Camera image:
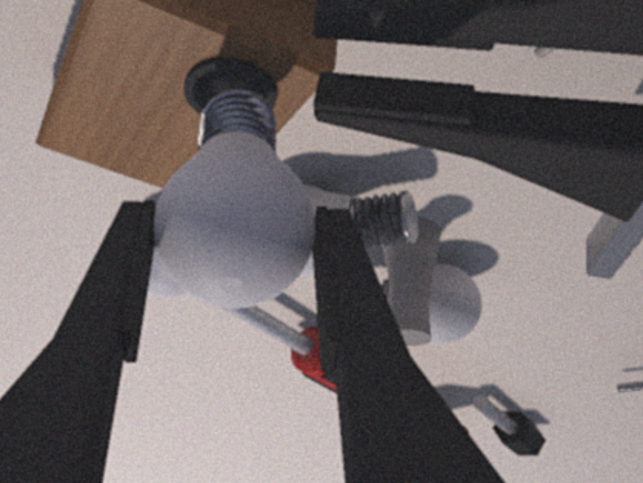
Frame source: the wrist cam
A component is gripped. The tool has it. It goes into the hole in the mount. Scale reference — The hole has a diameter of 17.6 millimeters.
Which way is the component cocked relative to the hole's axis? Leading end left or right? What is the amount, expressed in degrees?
Left, 3°
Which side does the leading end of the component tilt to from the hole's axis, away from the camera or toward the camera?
Away
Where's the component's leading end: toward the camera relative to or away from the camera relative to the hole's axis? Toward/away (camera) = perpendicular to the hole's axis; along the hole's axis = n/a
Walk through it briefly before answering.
Leading end at (238, 119), hole at (229, 95)
Gap along the axis ≈ 9.3 mm
Pushed straight in, it lands at (243, 88)
Its miss has a component of 9.5 px toward the camera
Scale that way ≈ 2.84 px/mm
Offset = 9.5 / 2.84 = 3.3 mm
So: Toward
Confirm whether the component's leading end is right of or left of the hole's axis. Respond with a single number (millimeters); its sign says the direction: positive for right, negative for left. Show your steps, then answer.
Leading end at (238, 119), hole at (229, 95)
Gap along the axis ≈ 9.3 mm
Pushed straight in, it lands at (243, 88)
Its miss has a component of 12.4 px right
Scale that way ≈ 4.3 px/mm
Offset = 12.4 / 4.3 = 2.9 mm
So: 2.9
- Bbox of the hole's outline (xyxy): [192, 69, 266, 119]
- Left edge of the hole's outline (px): (192, 89)
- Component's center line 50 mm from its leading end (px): (231, 282)
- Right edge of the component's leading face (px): (272, 123)
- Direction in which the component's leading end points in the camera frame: [0.07, -0.69, 0.72]
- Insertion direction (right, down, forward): [0.15, -0.87, 0.46]
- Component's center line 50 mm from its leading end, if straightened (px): (206, 326)
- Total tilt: 19°
